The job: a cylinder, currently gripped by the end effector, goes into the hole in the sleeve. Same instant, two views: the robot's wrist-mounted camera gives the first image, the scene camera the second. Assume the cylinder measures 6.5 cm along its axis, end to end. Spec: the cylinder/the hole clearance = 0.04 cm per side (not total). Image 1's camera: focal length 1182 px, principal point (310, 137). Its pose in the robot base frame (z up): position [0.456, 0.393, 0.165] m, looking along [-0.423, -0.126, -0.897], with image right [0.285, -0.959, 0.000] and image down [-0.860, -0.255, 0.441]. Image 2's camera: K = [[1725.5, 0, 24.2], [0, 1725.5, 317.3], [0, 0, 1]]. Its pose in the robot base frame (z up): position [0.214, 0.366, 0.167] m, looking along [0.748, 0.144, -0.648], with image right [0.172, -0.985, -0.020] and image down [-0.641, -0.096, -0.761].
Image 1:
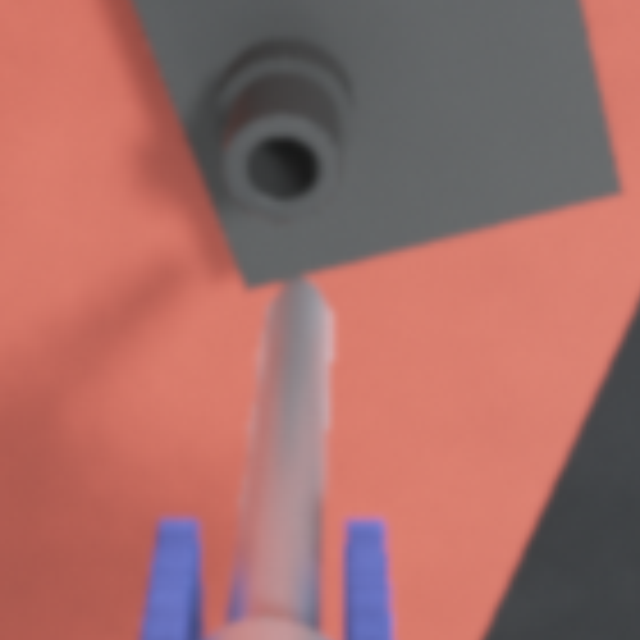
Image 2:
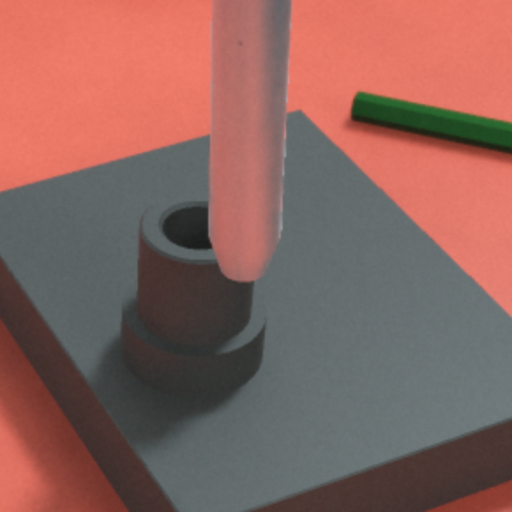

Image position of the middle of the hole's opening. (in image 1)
(282, 170)
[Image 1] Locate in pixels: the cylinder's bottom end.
(299, 296)
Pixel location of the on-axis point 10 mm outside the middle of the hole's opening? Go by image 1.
(280, 210)
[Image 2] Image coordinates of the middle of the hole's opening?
(198, 224)
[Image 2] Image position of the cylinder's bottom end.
(243, 267)
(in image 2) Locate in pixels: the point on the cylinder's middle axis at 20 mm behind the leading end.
(247, 125)
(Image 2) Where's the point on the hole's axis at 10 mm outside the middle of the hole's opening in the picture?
(202, 160)
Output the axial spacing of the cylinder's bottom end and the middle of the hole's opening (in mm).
5.1
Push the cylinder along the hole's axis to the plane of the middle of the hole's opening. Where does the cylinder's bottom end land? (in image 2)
(240, 300)
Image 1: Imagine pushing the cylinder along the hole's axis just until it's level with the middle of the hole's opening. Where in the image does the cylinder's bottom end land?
(299, 274)
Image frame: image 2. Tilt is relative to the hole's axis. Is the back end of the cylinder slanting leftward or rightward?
It slants leftward.
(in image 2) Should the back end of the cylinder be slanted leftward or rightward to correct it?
It should be slanted rightward.
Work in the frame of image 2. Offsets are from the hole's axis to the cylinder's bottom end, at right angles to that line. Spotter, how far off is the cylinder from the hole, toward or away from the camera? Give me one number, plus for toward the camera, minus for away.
+14.5 mm
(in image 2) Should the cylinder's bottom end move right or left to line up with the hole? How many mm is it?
5.8 mm left
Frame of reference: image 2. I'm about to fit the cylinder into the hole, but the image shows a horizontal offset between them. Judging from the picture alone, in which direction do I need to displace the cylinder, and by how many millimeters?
Left, 5.8 mm.
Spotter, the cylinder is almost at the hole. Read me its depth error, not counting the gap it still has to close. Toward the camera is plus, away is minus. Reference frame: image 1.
-15.3 mm
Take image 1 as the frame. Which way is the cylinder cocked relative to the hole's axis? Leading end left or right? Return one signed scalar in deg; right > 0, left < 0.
2
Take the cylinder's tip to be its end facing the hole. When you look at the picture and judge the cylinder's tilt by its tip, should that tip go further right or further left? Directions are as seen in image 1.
The tip should go further left.
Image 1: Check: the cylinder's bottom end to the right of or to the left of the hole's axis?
Right
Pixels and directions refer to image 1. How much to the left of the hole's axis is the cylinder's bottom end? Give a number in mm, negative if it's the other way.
-2.6
